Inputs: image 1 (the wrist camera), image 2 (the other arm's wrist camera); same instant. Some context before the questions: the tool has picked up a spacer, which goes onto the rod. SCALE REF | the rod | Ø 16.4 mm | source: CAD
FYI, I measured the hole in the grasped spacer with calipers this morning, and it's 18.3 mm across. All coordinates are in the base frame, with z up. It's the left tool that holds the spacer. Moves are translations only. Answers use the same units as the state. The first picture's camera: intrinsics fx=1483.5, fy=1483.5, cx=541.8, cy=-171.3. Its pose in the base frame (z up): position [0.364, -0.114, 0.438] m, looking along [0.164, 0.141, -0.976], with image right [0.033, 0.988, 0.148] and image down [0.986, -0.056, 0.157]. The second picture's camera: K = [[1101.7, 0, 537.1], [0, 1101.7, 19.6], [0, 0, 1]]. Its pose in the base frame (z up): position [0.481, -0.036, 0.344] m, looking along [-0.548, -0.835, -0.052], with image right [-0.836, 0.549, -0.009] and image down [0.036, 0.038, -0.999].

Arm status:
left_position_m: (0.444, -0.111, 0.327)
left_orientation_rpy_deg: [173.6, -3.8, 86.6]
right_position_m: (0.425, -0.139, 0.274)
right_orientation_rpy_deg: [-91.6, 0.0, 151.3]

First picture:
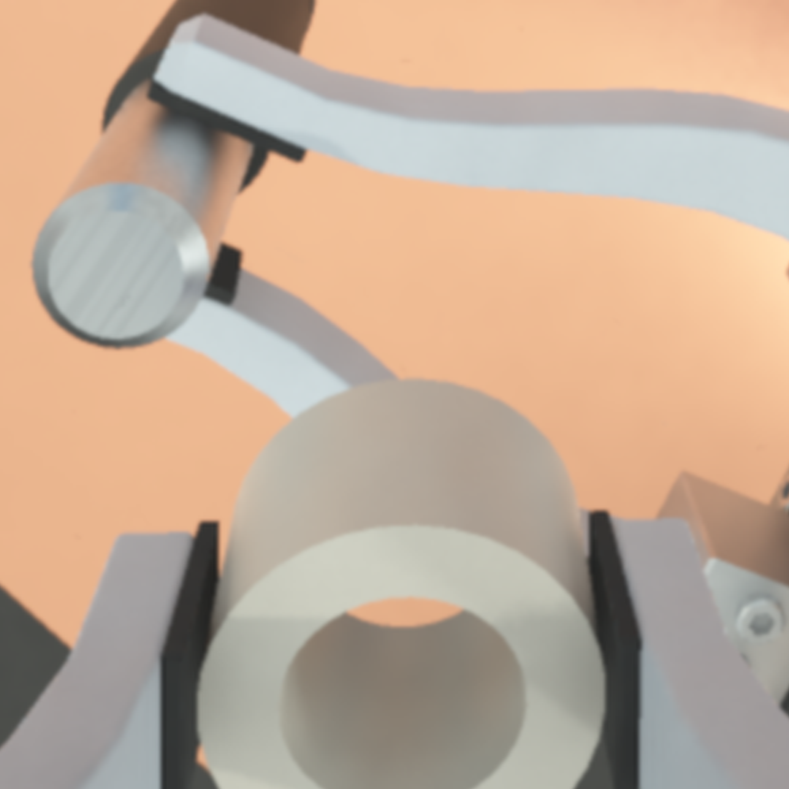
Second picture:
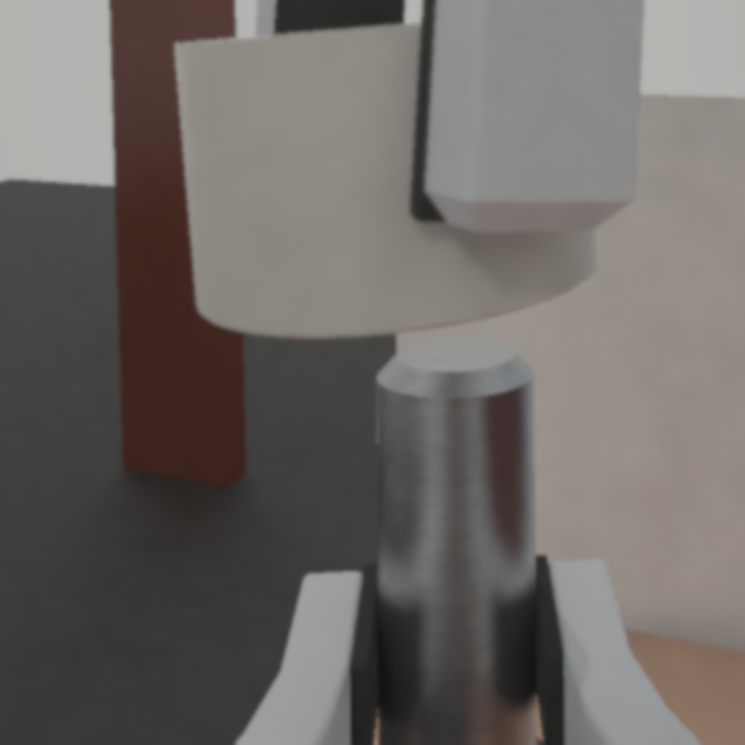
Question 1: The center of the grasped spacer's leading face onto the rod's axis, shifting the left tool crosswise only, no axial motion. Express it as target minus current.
(-0.019, -0.026, -0.003)
